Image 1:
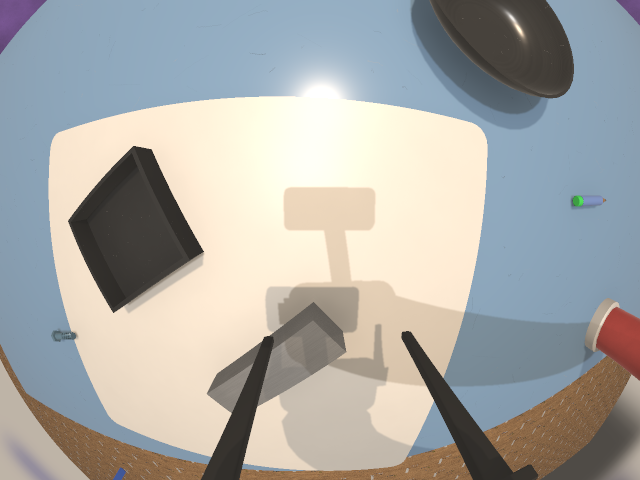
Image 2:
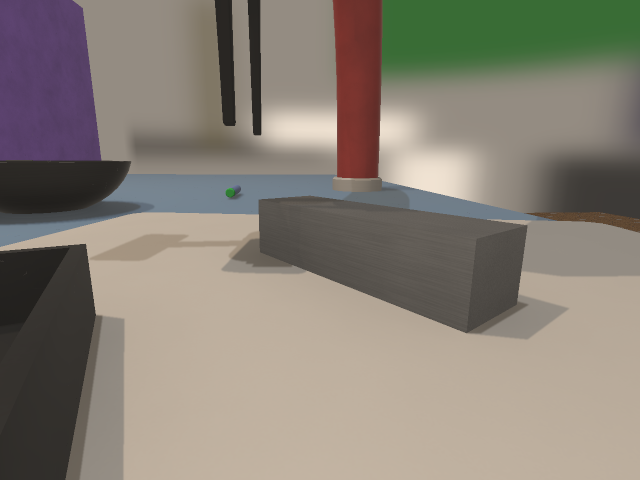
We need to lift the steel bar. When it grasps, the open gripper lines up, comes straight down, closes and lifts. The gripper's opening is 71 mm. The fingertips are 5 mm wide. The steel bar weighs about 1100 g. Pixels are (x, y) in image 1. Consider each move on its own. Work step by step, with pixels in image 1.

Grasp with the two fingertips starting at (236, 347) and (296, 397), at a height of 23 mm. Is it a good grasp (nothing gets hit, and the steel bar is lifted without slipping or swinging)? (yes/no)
Way in: clear.
The fingers overlap it by 8 mm from their tips.
Width at the pads: 37 mm
Once gripped, the pads press on it head-on.
Weight: about 1100 g
Center of mass: (271, 367), 4 mm horizontally from the middle of where it's gripped
The pads can hold that.
Answer: yes

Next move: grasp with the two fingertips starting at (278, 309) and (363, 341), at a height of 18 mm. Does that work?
Way in: clear.
The fingers overlap it by 13 mm from their tips.
They meet a corner or a slope.
That's too steep for friction to hold.
Answer: No.

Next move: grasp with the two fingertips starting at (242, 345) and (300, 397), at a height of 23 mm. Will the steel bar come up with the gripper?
Way in: clear.
The fingers overlap it by 8 mm from their tips.
Width at the pads: 36 mm
Once gripped, the pads press on it head-on.
Weight: about 1100 g
Center of mass: (271, 367), 1 mm horizontally from the middle of where it's gripped
The pads can hold that.
Answer: Yes

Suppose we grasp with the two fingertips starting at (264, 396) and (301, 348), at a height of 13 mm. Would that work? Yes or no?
Way in: a finger hits the steel bar at (301, 357).
Answer: No

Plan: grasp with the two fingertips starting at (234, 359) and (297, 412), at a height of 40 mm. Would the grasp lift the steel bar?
Way in: clear.
Between the pads: nothing. They close 9 mm short of it.
Answer: No

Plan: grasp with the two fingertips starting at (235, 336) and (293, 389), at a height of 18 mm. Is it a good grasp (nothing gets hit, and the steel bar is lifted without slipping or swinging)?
Way in: clear.
The fingers overlap it by 13 mm from their tips.
Width at the pads: 36 mm
Once gripped, the pads press on it head-on.
Weight: about 1100 g
Center of mass: (271, 367), 2 mm horizontally from the middle of where it's gripped
The pads can hold that.
Answer: Yes

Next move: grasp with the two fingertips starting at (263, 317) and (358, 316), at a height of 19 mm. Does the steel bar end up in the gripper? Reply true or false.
Way in: clear.
The fingers overlap it by 12 mm from their tips.
They meet a corner or a slope.
That's too steep for friction to hold.
Answer: false

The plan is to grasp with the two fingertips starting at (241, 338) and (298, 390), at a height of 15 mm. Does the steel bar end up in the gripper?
Way in: clear.
The fingers overlap it by 16 mm from their tips.
Width at the pads: 36 mm
Once gripped, the pads press on it head-on.
Weight: about 1100 g
Center of mass: (271, 367), 0 mm horizontally from the middle of where it's gripped
The pads can hold that.
Answer: Yes.
